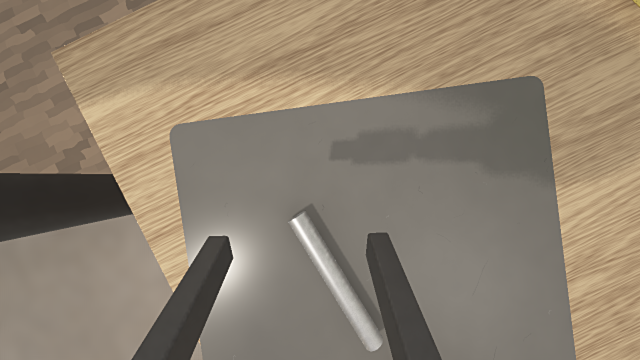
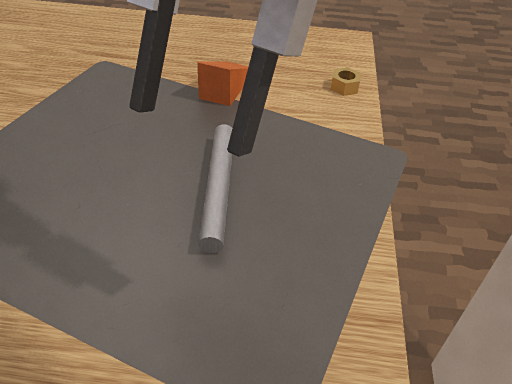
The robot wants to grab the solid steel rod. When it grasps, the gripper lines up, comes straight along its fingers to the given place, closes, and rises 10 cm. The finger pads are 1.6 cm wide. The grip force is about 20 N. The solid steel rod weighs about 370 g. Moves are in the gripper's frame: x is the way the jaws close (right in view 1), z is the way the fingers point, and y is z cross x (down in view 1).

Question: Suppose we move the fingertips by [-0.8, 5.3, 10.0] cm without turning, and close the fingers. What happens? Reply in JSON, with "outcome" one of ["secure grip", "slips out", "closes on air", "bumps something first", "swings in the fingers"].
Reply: {"outcome": "swings in the fingers"}

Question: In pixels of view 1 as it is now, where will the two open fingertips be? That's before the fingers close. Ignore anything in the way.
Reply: [265, 217] and [334, 216]
